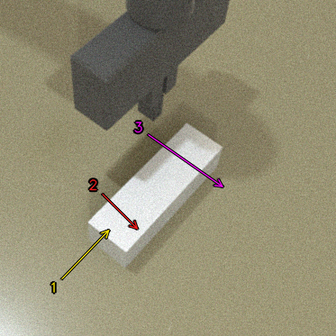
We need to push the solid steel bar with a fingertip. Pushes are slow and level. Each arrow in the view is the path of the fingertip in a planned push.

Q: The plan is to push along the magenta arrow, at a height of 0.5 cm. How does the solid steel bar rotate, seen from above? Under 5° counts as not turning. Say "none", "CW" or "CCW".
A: CW
